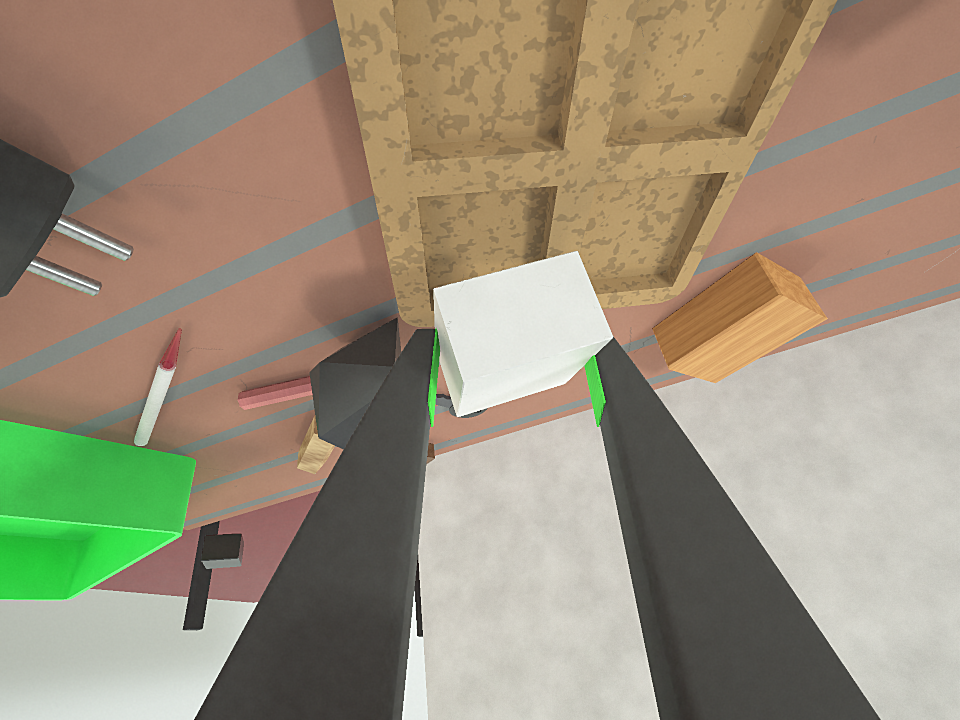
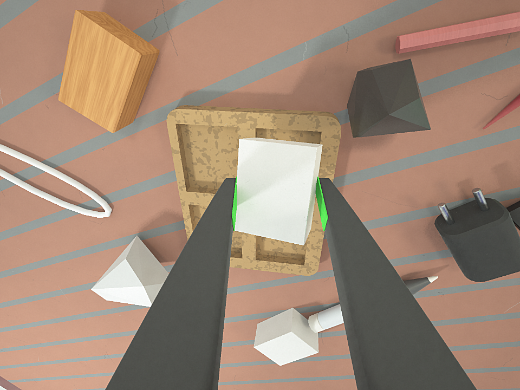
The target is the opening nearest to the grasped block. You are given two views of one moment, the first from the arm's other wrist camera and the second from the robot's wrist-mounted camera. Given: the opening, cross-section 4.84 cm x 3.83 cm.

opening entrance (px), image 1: [486, 255]
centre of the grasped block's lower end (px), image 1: [496, 305]
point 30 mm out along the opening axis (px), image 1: [502, 333]
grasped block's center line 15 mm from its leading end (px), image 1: [513, 353]
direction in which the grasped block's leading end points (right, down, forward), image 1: [-0.31, -0.92, 0.25]
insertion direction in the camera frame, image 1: [-0.14, -0.82, 0.55]
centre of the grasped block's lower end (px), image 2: [283, 183]
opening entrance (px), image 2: [285, 167]
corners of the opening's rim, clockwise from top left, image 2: [255, 128], [321, 131], [312, 202], [255, 197]
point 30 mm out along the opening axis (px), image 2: [282, 192]
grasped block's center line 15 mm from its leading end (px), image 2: [276, 188]
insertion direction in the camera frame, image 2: [0.14, -0.51, 0.85]
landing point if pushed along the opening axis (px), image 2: [285, 167]
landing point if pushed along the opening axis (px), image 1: [486, 255]
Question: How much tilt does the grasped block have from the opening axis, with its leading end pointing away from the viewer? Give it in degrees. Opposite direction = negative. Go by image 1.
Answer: -19
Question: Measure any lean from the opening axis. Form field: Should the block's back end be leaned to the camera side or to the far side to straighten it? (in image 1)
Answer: The back end should be leaned 19° to the camera side.
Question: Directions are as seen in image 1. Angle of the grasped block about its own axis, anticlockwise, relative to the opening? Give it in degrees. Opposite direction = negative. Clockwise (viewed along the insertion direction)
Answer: 0
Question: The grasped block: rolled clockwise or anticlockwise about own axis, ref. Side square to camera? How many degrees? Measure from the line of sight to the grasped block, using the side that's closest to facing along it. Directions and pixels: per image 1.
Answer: 13° clockwise
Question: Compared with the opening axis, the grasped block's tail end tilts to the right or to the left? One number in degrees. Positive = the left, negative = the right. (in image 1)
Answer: -8
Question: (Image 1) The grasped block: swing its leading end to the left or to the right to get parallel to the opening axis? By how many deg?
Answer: 8° right
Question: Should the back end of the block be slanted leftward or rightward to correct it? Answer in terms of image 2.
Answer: It should be slanted rightward.
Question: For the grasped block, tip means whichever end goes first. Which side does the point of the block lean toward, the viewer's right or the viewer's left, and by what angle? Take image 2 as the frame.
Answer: The viewer's right, 12°
